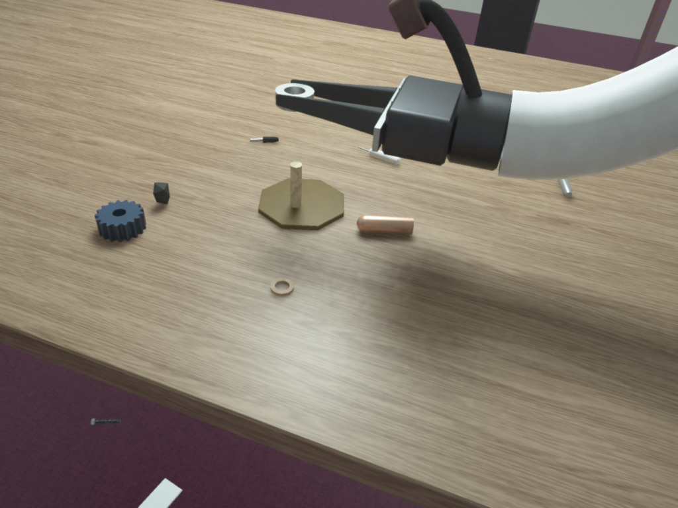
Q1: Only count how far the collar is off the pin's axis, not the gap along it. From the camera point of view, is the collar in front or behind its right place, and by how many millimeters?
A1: Behind, 5 mm
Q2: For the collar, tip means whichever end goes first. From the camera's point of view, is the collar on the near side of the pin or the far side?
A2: The far side.
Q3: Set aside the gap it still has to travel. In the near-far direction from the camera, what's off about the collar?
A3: It's too far from the camera.
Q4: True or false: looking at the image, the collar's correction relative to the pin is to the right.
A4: True
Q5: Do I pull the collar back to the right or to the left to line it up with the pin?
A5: right
